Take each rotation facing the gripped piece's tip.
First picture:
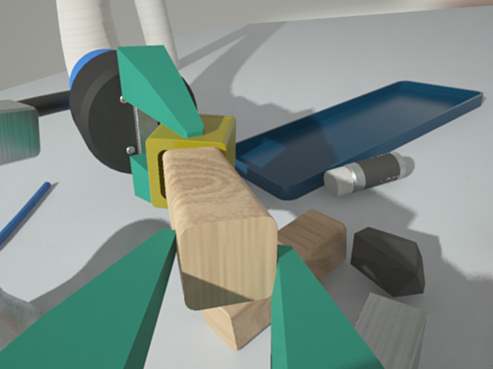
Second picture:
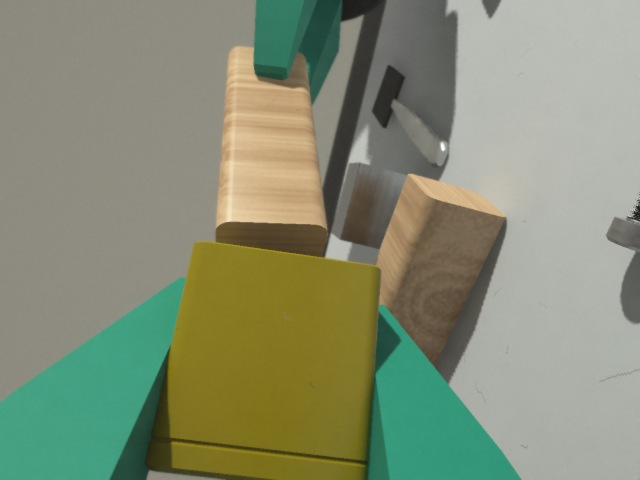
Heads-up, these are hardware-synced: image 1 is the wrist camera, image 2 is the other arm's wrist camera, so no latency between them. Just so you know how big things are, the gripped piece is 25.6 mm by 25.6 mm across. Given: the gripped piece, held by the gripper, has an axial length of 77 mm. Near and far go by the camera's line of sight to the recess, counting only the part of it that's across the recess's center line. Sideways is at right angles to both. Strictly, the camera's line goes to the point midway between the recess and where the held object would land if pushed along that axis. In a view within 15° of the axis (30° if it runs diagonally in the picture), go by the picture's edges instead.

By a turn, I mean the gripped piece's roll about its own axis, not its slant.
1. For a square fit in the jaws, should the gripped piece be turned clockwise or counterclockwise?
Counterclockwise
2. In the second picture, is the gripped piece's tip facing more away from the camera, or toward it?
Toward
